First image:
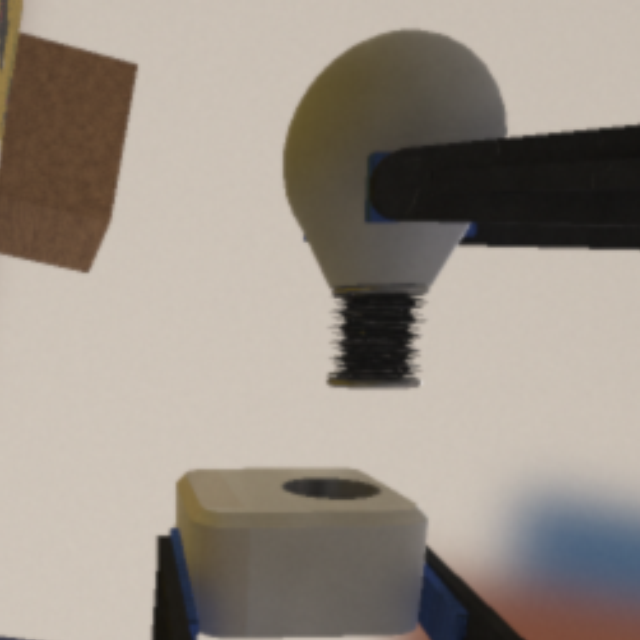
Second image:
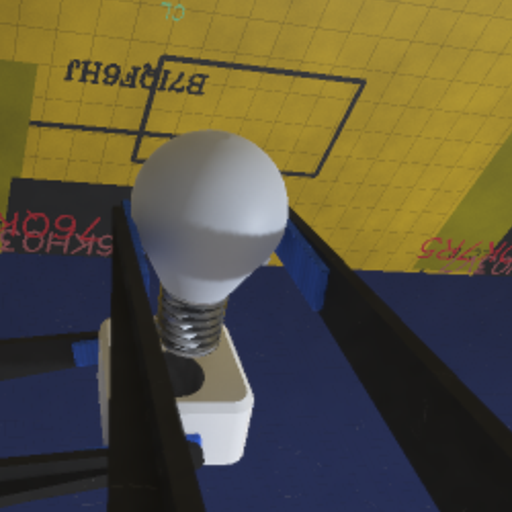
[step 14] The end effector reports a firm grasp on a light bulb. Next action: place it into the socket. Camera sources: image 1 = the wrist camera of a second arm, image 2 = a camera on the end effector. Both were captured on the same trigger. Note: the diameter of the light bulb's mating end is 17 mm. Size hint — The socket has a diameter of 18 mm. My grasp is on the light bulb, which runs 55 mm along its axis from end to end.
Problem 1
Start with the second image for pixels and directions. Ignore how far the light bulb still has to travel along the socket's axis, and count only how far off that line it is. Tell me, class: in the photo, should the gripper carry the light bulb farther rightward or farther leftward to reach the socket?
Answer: It should carry it farther leftward.

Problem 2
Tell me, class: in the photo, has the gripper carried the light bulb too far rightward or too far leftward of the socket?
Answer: It has carried it too far rightward.

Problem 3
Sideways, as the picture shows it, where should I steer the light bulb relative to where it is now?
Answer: Further left

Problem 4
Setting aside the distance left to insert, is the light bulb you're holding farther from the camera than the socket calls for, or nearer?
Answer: Nearer

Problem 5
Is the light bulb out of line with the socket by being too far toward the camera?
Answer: Yes

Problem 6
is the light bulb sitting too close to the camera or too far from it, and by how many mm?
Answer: too close to the camera, 6.2 mm
